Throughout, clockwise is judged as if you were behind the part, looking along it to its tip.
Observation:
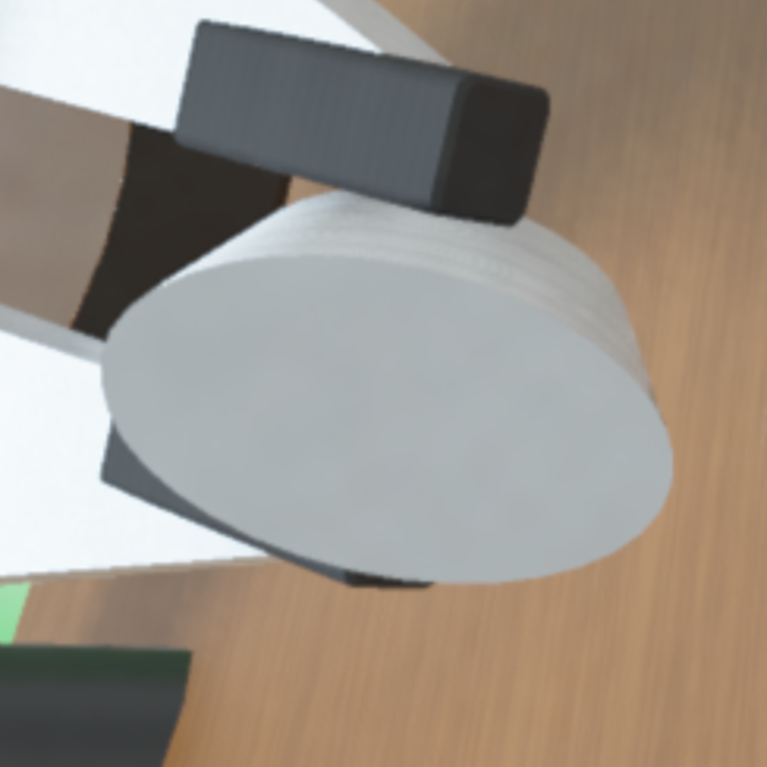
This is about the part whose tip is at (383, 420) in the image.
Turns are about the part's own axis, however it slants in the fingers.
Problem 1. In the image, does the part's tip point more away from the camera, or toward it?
Toward
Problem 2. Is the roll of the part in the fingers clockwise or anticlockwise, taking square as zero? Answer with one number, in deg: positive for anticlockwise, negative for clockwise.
0
